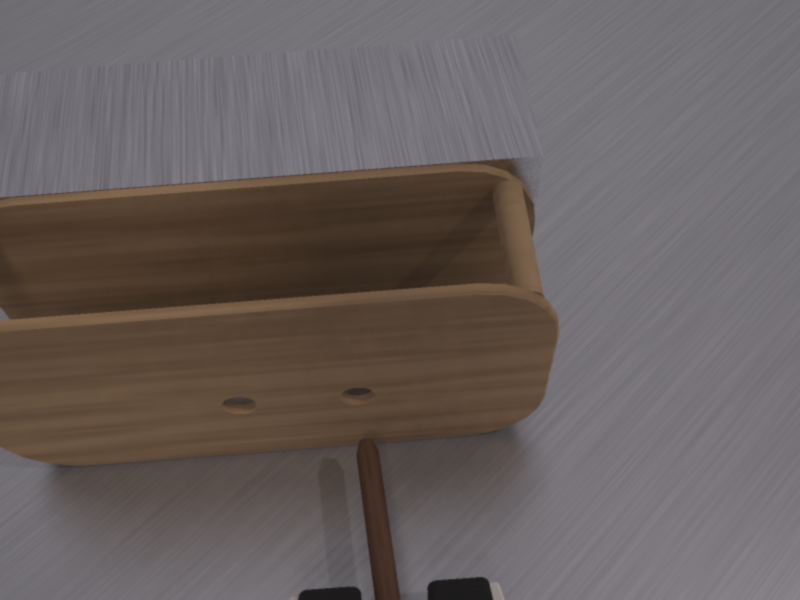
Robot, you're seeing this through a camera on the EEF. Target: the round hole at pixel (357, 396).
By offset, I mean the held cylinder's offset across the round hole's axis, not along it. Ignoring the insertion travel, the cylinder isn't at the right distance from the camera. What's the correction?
Bring it closer to the camera.
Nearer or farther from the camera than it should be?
farther
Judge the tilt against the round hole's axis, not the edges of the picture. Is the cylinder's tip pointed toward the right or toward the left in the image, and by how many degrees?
Toward the left, 5°
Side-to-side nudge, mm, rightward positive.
-1 mm
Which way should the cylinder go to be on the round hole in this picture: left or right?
left
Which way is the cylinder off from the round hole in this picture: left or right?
right
